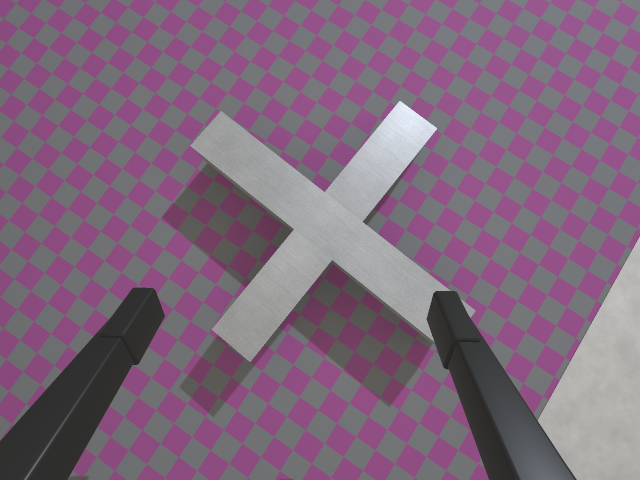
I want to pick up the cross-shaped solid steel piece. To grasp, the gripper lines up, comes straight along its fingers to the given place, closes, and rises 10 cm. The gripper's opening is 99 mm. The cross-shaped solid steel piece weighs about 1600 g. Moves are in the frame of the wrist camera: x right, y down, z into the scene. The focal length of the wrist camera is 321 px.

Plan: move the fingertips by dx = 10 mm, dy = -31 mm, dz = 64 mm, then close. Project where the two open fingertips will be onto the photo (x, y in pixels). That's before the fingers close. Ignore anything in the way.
(233, 225) and (407, 227)

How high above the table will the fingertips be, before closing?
11 mm

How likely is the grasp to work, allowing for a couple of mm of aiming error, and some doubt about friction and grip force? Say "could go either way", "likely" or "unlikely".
unlikely

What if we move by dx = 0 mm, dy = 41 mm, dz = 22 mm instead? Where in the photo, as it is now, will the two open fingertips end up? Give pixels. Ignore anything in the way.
(185, 386) and (412, 389)

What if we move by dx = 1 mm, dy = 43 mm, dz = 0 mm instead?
(162, 420) and (430, 423)

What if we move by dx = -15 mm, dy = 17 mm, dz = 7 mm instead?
(131, 343) and (385, 346)
